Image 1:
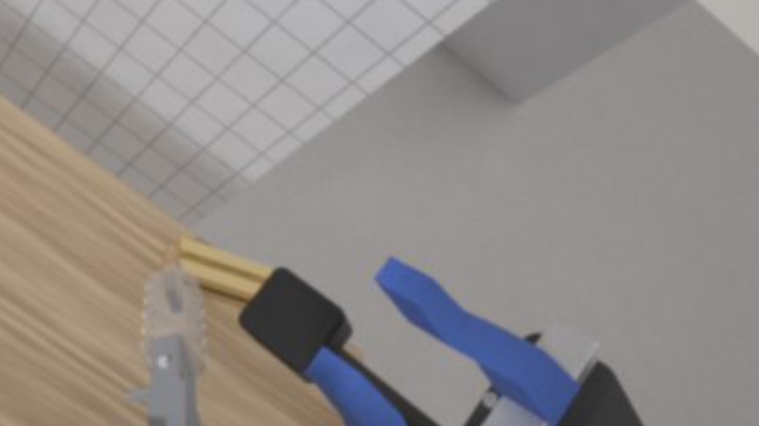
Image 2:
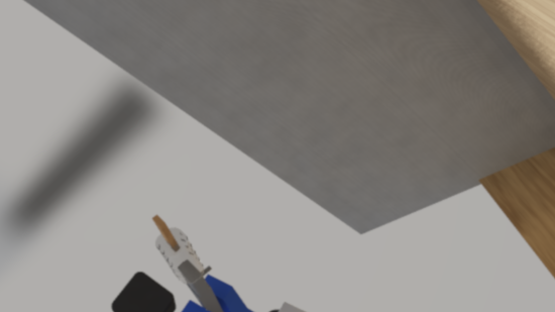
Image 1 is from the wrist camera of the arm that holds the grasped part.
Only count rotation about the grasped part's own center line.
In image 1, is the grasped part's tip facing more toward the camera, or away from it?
Away

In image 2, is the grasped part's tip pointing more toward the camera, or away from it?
Toward

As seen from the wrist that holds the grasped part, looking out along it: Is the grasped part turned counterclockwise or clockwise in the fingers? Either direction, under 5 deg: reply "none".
Counterclockwise

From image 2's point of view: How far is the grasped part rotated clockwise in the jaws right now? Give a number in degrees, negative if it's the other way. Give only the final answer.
17

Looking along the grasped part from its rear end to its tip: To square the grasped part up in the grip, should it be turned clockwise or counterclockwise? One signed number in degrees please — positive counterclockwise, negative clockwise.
-17

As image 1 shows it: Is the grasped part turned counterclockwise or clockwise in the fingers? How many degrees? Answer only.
Counterclockwise, 17 deg
